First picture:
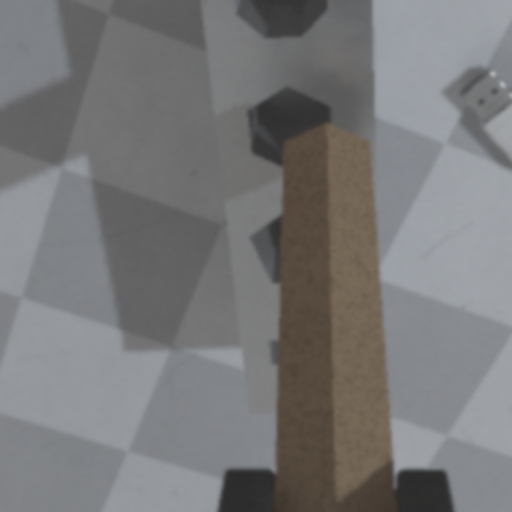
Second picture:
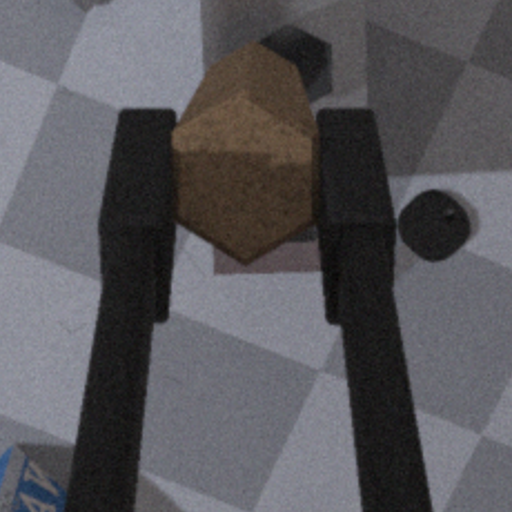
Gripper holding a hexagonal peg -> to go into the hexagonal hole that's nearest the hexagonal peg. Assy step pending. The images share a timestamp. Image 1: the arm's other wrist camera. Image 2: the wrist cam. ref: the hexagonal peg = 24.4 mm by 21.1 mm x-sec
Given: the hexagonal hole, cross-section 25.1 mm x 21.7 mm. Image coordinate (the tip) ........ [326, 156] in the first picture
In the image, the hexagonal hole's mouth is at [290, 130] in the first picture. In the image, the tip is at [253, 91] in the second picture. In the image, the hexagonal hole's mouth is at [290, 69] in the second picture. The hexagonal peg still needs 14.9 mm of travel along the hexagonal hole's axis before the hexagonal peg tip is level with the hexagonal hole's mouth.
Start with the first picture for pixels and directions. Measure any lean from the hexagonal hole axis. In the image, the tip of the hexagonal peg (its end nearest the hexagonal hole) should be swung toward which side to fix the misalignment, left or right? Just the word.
right
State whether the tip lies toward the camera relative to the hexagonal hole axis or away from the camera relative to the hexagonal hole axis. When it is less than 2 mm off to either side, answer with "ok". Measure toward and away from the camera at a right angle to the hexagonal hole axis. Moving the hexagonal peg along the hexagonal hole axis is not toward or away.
ok
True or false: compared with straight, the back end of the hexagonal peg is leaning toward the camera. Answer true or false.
false
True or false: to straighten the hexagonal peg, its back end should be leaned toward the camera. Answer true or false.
true
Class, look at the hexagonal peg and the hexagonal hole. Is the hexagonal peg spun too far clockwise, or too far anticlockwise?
clockwise
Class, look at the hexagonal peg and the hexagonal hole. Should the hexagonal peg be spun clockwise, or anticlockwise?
anticlockwise
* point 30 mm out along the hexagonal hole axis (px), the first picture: [286, 182]
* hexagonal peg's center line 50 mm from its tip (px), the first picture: [330, 318]
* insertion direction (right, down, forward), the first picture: [0.01, -0.48, 0.88]
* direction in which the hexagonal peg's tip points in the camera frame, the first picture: [-0.01, -0.72, 0.69]
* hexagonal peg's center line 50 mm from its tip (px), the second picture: [250, 120]
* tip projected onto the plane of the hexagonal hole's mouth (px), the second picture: [253, 66]
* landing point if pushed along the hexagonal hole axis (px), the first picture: [326, 132]
